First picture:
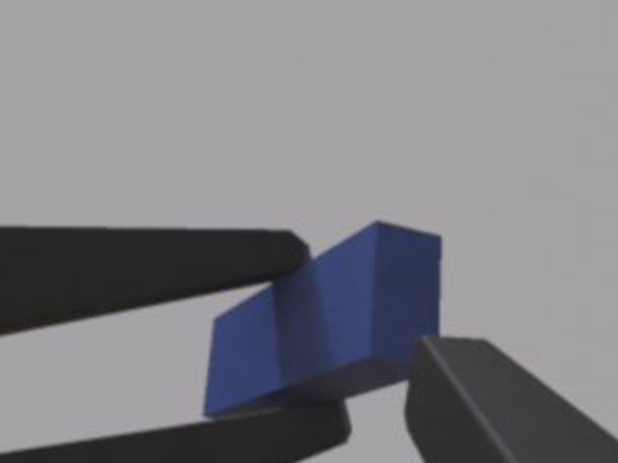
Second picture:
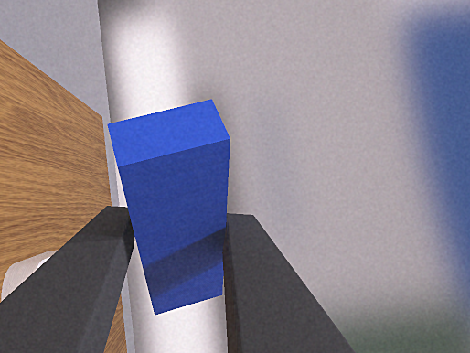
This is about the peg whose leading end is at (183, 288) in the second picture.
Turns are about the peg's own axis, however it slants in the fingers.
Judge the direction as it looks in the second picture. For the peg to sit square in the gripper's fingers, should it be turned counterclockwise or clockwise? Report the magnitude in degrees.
Clockwise, 19.7°
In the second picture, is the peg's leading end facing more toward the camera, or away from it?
Away
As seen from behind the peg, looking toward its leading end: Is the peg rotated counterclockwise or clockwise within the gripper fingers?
Counterclockwise
